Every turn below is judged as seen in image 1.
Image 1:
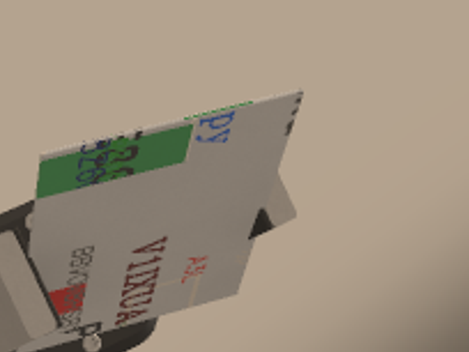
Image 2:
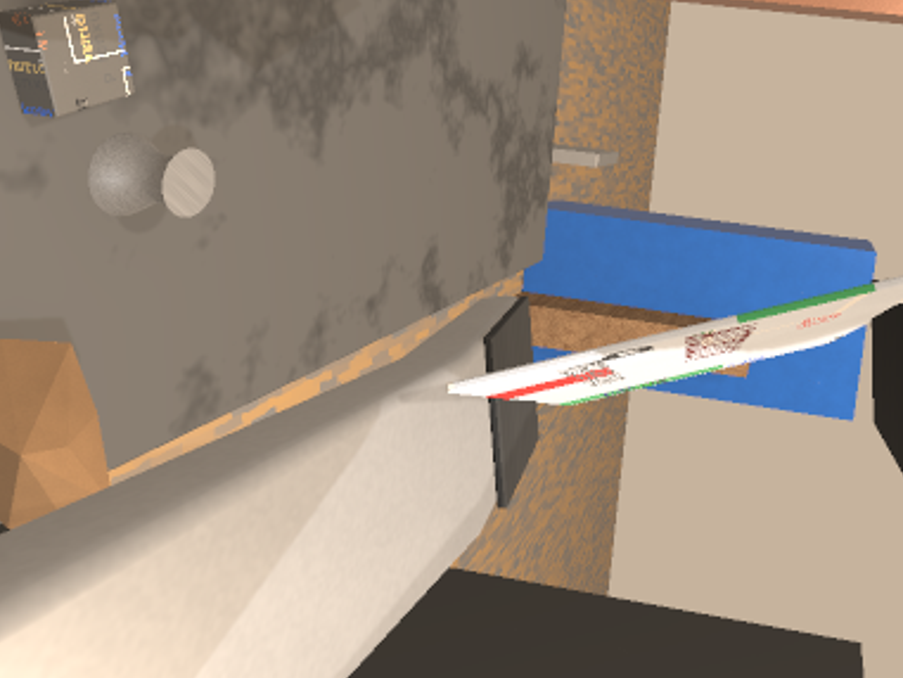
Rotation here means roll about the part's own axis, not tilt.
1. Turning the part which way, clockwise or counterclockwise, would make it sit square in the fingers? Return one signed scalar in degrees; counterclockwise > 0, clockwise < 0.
11

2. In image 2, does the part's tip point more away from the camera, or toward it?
Away

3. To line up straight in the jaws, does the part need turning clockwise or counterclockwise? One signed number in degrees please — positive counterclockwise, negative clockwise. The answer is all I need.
11
